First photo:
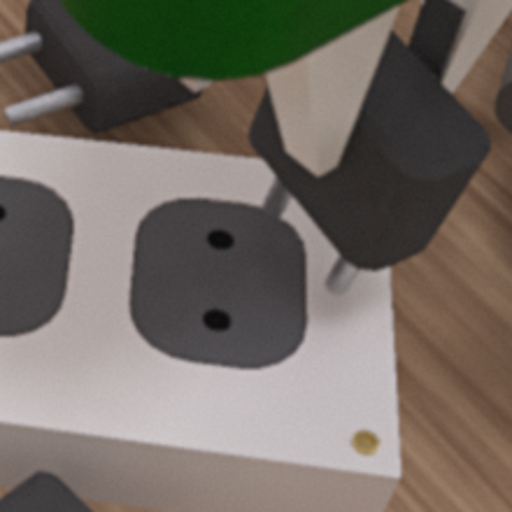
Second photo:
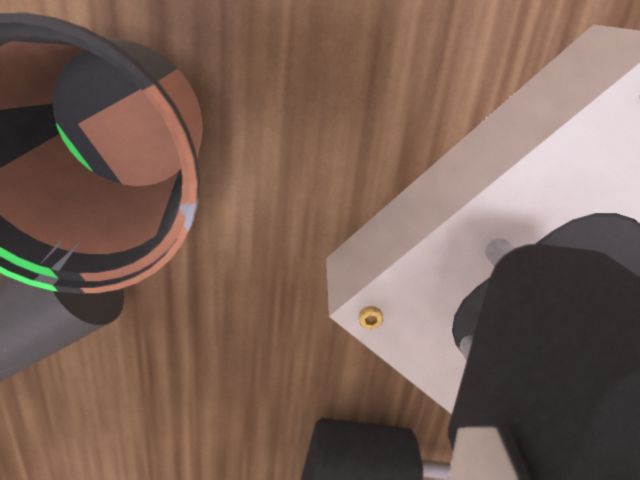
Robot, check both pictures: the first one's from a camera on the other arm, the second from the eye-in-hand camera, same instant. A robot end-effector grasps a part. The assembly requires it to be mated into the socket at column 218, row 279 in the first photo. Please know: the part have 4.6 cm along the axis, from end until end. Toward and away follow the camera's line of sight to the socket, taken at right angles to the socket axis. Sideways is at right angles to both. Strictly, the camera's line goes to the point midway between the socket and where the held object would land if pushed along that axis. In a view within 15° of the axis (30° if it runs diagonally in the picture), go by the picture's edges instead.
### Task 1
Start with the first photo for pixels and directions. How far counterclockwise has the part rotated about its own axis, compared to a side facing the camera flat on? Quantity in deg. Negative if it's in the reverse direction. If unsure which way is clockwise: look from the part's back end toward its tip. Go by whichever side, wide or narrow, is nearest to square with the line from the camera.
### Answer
-31.9

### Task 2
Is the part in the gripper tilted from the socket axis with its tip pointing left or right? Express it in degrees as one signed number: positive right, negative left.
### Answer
-6.1

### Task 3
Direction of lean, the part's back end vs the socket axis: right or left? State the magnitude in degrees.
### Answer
right, 6.1°

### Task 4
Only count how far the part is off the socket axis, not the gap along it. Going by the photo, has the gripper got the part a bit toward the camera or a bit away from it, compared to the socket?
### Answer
A bit away from the camera, 11 mm.

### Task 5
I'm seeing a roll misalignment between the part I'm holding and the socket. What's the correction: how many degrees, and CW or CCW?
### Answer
37.5° CW

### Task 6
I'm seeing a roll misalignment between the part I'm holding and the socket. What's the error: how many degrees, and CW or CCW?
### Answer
37.5° CCW

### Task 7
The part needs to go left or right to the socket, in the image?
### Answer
Left

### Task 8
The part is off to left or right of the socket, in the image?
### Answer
Right

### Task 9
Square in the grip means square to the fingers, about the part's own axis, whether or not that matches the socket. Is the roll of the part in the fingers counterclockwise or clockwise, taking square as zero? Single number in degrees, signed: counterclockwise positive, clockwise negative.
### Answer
-7.1

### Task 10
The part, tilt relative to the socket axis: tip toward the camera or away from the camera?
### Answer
away

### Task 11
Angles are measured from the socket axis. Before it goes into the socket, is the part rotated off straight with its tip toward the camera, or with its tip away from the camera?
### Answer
It's rotated with its tip away from the camera.
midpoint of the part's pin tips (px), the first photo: (303, 246)
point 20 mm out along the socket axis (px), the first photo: (236, 206)
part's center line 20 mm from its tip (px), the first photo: (338, 181)
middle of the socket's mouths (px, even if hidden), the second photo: (561, 310)
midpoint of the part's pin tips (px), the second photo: (483, 298)
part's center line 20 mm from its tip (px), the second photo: (530, 366)
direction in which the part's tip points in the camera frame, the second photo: [-0.01, -0.36, 0.93]
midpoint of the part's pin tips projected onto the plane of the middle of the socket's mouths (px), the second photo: (479, 290)
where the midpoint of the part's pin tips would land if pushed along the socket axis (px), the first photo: (301, 254)
